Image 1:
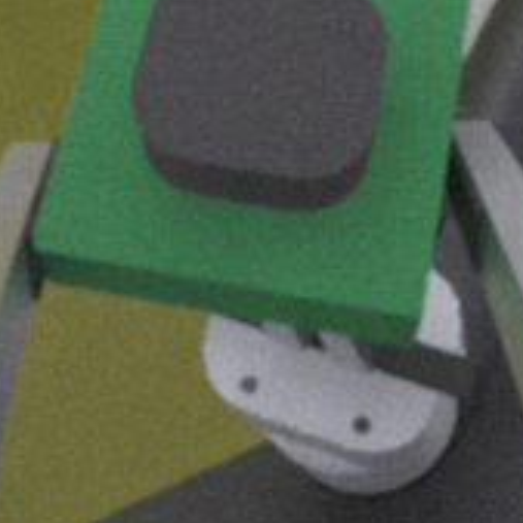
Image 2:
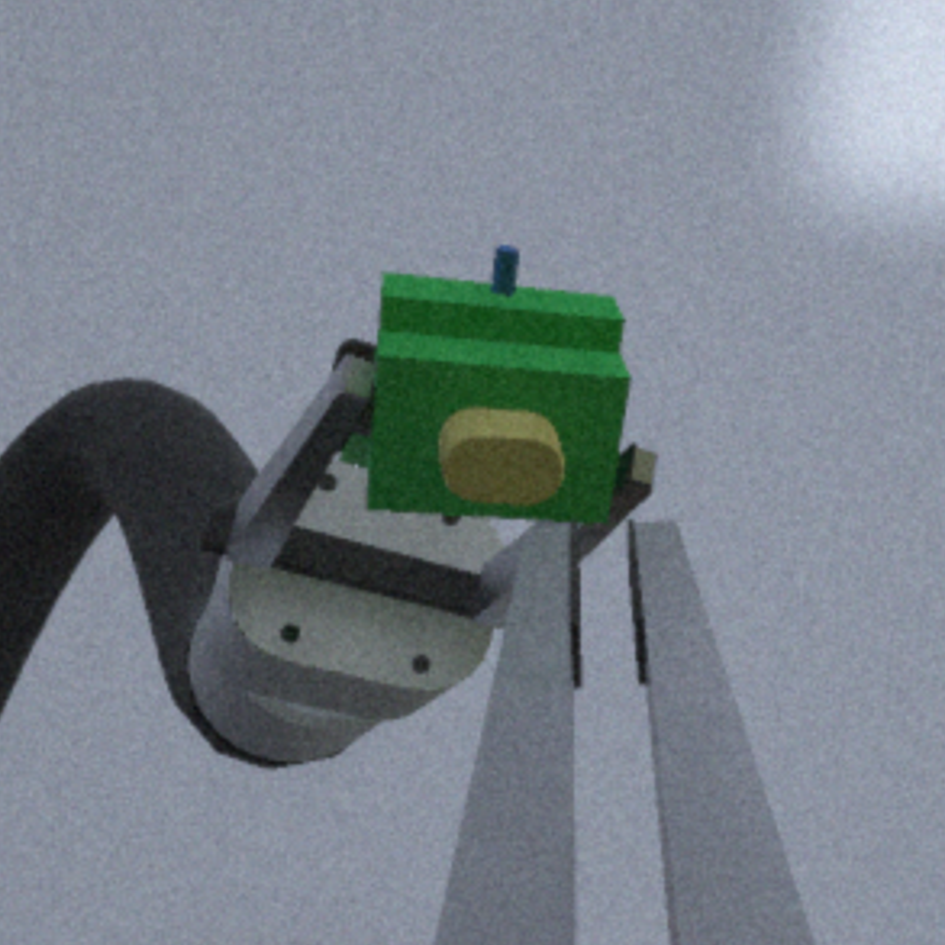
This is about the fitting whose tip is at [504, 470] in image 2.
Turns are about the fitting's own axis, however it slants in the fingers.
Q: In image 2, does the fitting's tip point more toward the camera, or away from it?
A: Toward

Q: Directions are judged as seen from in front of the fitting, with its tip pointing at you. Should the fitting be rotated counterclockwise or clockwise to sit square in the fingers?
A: Clockwise

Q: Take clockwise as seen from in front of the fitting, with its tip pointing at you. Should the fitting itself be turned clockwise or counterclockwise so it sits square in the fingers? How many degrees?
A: Clockwise, 14°

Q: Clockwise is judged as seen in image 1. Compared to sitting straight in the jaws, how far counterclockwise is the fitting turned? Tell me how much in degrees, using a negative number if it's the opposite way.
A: -14
